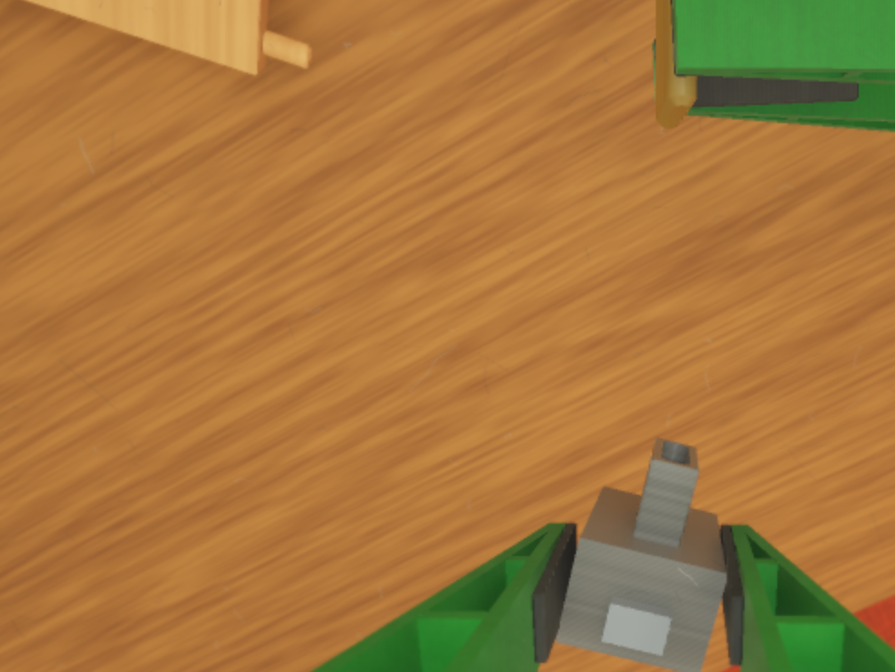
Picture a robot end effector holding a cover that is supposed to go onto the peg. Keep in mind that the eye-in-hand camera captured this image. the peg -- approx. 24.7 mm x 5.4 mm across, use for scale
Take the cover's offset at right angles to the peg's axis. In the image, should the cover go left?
Yes
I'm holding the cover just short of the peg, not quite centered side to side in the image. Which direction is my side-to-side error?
Rightward.
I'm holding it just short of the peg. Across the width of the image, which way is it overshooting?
To the right.
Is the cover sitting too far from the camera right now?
No
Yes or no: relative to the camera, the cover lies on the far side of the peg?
No
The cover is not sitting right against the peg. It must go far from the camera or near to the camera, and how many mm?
Far from the camera, by 4.5 mm.
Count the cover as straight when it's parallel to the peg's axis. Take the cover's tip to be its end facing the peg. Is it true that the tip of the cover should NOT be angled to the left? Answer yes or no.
no
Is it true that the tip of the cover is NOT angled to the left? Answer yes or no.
yes
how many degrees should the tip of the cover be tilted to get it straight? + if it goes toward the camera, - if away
+3°
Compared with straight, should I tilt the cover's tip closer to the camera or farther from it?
Closer to the camera.
